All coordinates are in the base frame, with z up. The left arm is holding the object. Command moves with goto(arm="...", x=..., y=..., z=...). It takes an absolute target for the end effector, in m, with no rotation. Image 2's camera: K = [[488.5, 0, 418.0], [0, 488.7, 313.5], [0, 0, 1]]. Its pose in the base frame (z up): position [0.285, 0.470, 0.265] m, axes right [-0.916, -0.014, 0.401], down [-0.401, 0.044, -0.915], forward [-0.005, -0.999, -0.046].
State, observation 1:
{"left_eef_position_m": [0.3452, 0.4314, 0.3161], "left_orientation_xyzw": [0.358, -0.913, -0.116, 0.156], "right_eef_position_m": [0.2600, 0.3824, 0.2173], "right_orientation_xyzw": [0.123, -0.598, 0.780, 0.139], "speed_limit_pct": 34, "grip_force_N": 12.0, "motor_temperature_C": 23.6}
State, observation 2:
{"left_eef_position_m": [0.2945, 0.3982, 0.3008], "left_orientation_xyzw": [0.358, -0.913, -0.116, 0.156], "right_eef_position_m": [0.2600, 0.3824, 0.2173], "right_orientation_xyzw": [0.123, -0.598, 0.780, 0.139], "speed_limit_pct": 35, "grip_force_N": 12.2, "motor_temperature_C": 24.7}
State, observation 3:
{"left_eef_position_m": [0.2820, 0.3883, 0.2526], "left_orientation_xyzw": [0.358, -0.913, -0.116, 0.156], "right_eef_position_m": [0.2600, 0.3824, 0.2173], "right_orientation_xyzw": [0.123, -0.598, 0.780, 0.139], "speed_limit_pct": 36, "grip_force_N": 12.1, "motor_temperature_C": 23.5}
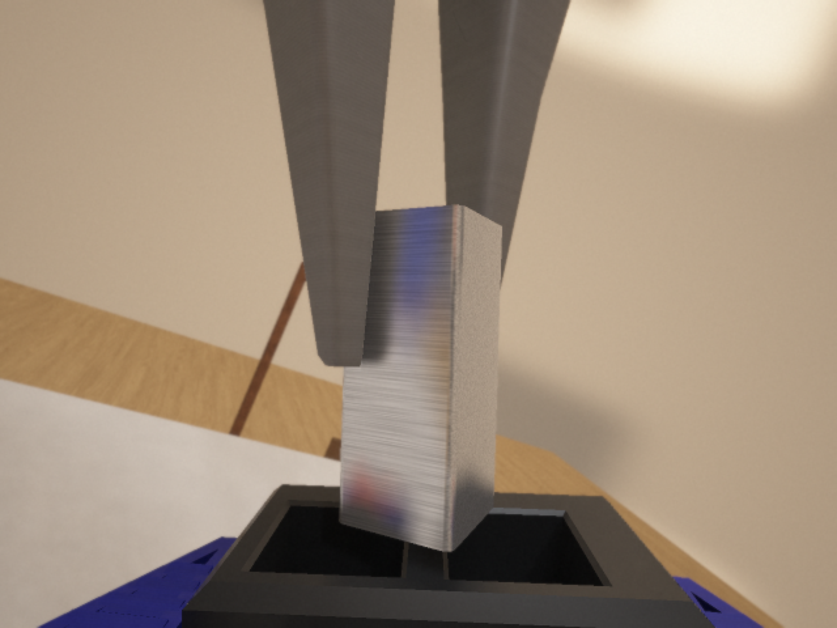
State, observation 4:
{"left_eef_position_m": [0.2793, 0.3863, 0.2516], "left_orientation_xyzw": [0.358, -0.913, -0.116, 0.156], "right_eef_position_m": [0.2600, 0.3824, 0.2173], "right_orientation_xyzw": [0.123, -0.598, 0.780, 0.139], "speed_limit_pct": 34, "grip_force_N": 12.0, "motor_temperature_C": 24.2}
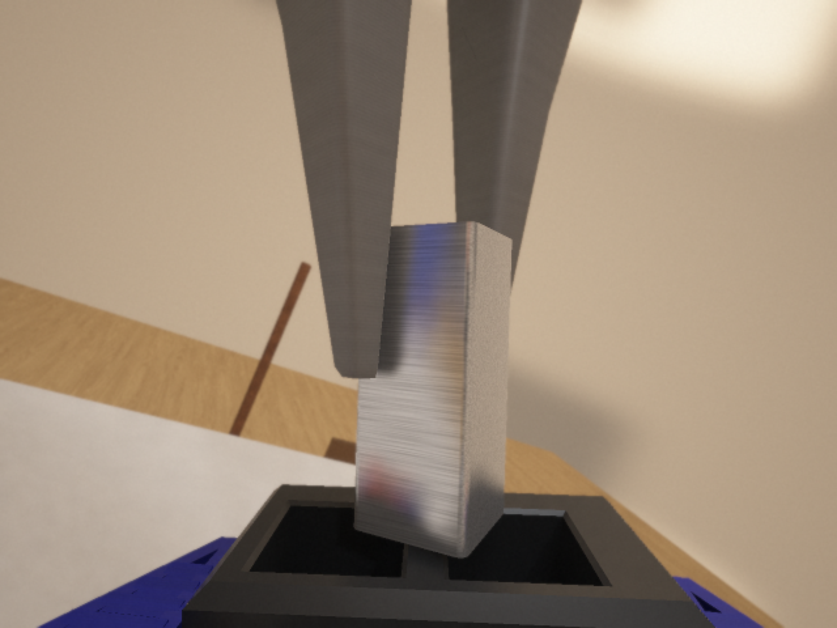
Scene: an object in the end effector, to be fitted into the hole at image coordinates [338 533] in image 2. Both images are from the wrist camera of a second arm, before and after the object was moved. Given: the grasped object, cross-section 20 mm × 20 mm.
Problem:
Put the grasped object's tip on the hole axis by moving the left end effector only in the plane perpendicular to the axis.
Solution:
goto(arm="left", x=0.2936, y=0.3905, z=0.2458)
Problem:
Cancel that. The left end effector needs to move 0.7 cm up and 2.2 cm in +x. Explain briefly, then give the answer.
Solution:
Now at [0.2793, 0.3863, 0.2516]
Move by [0.0220, 0.0000, 0.0070]
x: 0.2793 + 0.0220 = 0.3013
y: 0.3863 + 0.0000 = 0.3863
z: 0.2516 + 0.0070 = 0.2586
Final answer: goto(arm="left", x=0.3013, y=0.3863, z=0.2586)
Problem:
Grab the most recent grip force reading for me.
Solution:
12.0 N
